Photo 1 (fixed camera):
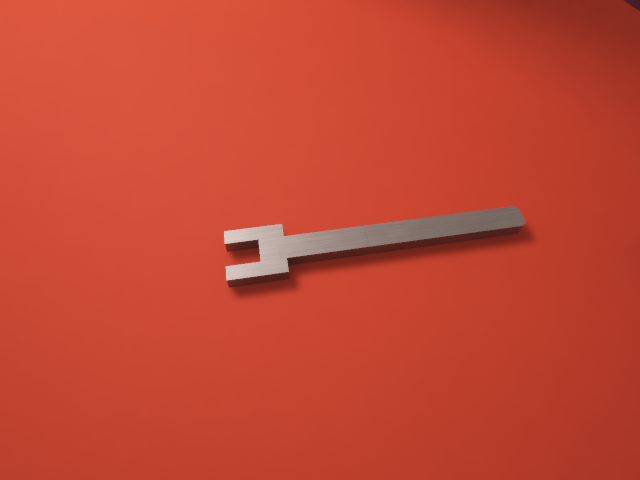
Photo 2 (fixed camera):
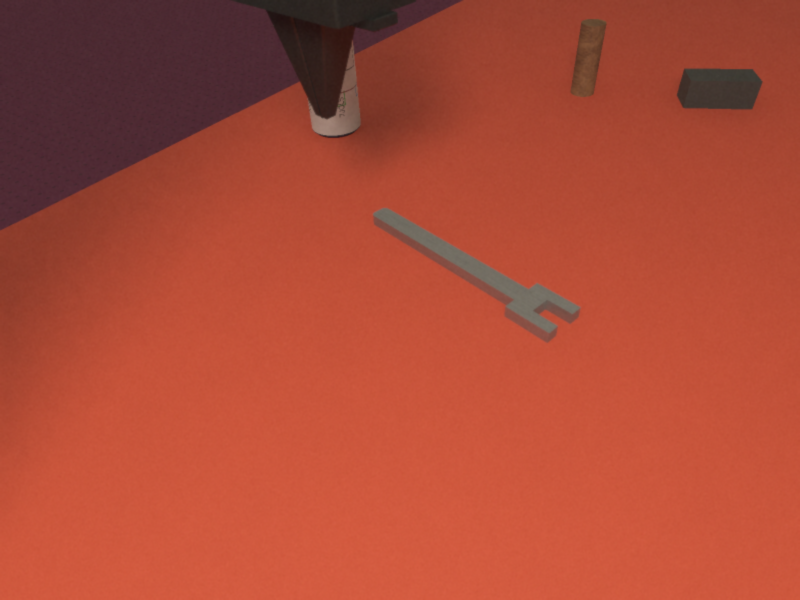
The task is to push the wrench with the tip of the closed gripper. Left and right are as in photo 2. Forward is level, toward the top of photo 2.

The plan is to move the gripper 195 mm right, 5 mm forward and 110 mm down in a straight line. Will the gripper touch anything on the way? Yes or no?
No
